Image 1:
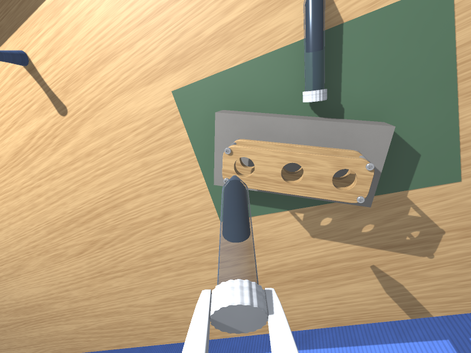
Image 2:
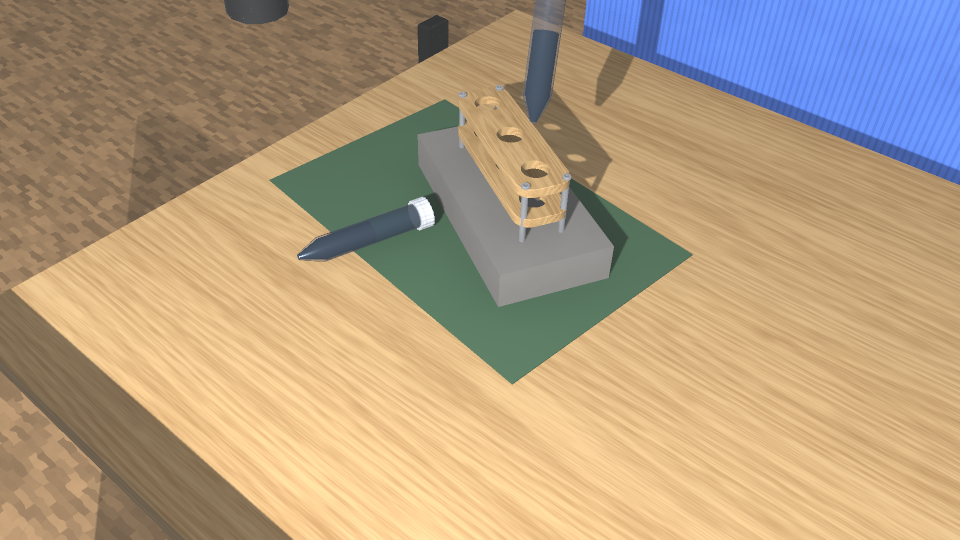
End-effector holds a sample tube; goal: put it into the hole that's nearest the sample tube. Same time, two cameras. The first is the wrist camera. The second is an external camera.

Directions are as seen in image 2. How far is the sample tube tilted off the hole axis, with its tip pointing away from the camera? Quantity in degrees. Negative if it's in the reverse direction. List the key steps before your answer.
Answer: If it were straight, the sample tube would be seen about 57° from end-on
It's seen about 75° from end-on
Its tail end leans 75 - 57 = 18° farther from the camera, so its tip points closer to the camera
So: -18

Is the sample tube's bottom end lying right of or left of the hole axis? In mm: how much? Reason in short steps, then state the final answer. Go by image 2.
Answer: Tip at (533, 122), hole at (535, 169)
Gap along the axis ≈ 42.6 mm
Pushed straight in, it lands at (529, 170)
Its miss has a component of 5.4 px left
Scale that way ≈ 1.33 px/mm
Offset = 5.4 / 1.33 = 4.1 mm
So: Left, 4.1 mm

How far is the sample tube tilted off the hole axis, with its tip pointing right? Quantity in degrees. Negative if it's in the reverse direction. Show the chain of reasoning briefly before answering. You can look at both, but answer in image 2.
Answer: Tip at (533, 122)
50 mm back along its center line: (543, 52)
If it were straight, that would be at (538, 59)
The difference has a component of 4.6 px right
At about 1.46 px/mm, that's 4.6 / 1.46 = 3.2 mm
Its tail end leans asin(3.2 / 50) = 4° that way, so its tip points left
So: -4

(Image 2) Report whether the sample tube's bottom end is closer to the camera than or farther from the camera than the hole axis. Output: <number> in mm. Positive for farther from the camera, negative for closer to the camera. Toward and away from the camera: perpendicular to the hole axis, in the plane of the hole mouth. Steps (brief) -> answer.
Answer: Image 2: tip at (533, 122), hole at (535, 169)
Image 1: tip at (234, 177), hole at (244, 167)
Let g be the gap along the axis, d the offset away from image 2's camera, and s the offset to the right in image 2
s ≈ -4.1 mm
In image 2 it looks 33.1 mm out along the axis: 0.81 g + 0.59 d = 33.1
In image 1 it looks -2.2 mm across the axis (right is positive): 1.0 d - 0.01 s = -2.2
Solving: g = 42.5 mm, d = -2.2 mm
So: -2.2

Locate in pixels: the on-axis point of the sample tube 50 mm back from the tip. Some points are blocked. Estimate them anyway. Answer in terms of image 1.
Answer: (235, 218)

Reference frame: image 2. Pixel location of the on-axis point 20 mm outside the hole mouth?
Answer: (537, 147)

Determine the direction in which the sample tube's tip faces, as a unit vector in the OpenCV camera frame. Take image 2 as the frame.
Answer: [-0.11, 0.90, 0.42]

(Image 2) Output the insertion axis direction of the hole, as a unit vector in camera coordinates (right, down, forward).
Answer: [-0.02, 0.73, 0.68]

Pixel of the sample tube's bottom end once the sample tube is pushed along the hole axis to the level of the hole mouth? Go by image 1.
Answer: (244, 163)
